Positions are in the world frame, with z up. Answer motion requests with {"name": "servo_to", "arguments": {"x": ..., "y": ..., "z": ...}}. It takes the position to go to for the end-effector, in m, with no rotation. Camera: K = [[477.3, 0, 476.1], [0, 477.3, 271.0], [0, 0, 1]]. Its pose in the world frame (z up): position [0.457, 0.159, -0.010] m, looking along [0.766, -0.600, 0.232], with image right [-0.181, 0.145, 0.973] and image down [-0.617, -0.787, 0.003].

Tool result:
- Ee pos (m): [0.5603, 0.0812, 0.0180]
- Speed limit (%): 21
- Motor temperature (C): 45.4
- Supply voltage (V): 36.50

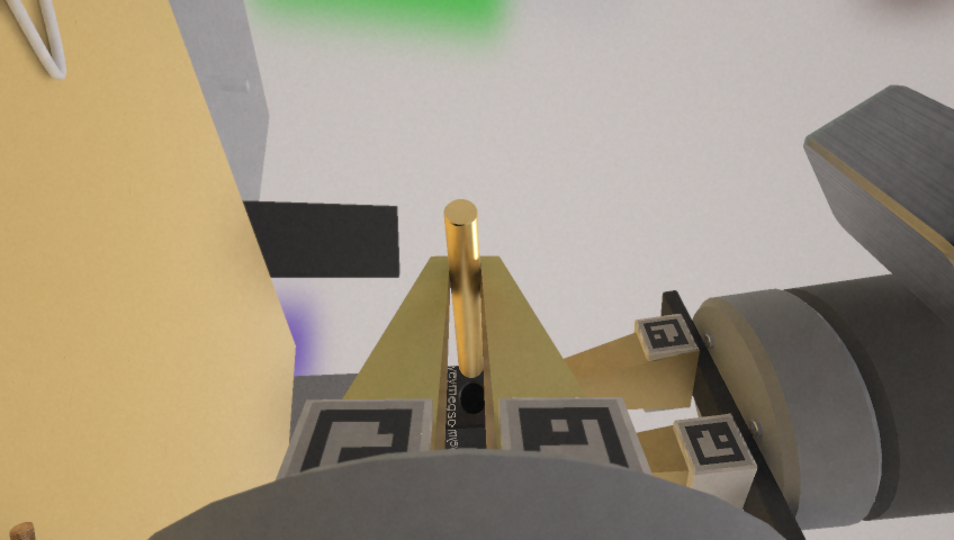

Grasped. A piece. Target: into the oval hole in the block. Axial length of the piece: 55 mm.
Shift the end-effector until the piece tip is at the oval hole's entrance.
{"name": "servo_to", "arguments": {"x": 0.5568, "y": 0.0693, "z": 0.0197}}

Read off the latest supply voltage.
36.50 V
